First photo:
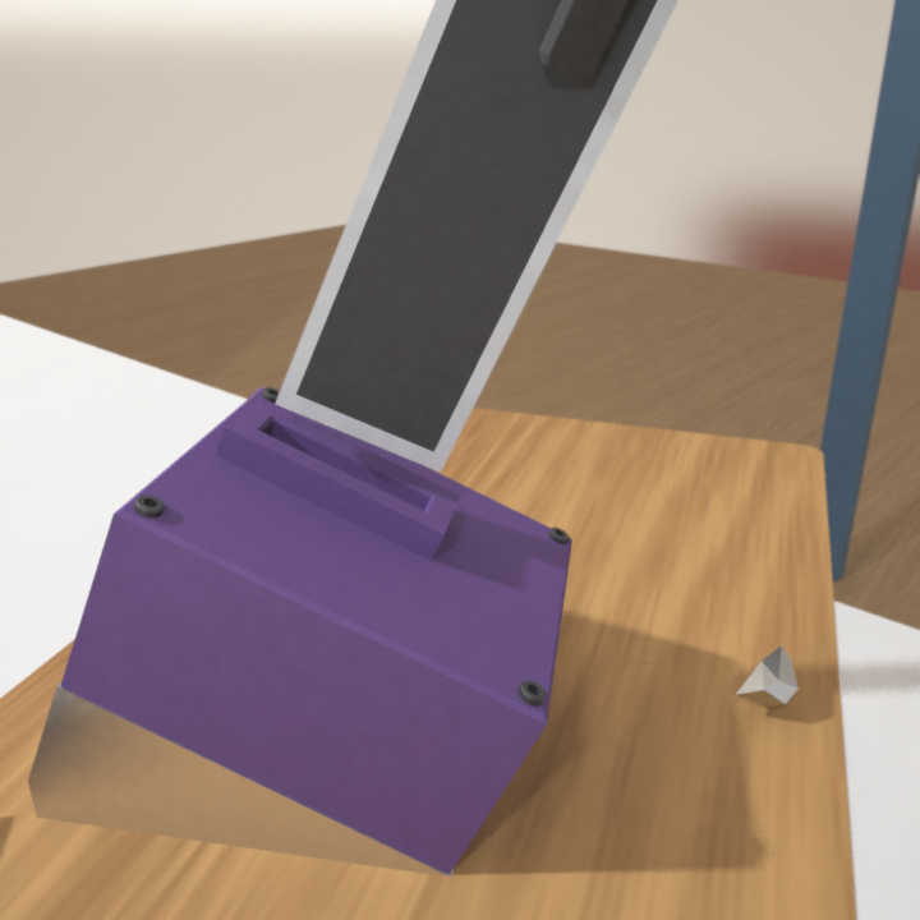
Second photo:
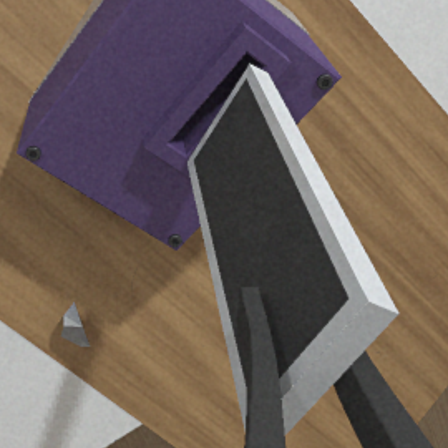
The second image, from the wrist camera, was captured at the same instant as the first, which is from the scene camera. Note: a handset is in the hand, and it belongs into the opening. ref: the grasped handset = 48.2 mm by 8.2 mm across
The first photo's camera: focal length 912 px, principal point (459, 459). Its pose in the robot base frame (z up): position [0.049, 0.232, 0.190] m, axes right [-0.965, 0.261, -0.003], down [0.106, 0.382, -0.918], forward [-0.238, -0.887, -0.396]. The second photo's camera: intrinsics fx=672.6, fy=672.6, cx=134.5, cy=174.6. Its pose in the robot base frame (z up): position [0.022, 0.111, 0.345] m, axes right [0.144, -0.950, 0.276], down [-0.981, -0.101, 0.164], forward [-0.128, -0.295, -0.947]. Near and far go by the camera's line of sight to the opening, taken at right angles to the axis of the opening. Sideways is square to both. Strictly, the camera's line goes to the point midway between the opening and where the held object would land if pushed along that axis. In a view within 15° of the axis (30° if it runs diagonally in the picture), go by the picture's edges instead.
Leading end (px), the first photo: (360, 432)
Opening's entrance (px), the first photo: (348, 463)
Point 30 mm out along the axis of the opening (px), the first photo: (388, 370)
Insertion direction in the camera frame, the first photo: [-0.40, 0.81, 0.43]
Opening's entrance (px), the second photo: (215, 106)
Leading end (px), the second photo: (225, 119)
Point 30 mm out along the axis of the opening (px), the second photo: (226, 140)
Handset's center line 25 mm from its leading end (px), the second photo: (236, 149)
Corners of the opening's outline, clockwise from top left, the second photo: (247, 53), (264, 67), (186, 155), (168, 144)
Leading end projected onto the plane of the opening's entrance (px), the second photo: (223, 110)
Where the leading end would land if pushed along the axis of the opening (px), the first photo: (350, 457)

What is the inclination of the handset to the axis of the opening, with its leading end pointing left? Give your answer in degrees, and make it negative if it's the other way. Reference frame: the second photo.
0

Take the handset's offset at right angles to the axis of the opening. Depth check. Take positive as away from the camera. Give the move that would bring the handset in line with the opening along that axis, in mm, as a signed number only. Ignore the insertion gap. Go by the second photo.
-2.7

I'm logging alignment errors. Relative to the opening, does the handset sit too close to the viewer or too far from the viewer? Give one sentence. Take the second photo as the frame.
It sits too far from the viewer.

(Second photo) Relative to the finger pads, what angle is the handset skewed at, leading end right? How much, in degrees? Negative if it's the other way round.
-2

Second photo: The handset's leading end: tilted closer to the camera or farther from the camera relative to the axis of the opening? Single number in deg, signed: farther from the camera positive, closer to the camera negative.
-1

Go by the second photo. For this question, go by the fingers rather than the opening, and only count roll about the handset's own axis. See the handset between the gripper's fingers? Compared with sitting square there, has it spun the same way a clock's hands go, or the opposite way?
It has spun the same way as a clock's hands, by 27°.

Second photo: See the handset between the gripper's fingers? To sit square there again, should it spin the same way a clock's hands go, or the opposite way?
It should spin the opposite way to a clock's hands, by 27°.

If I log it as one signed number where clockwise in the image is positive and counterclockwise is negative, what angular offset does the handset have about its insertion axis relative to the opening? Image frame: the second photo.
-10°
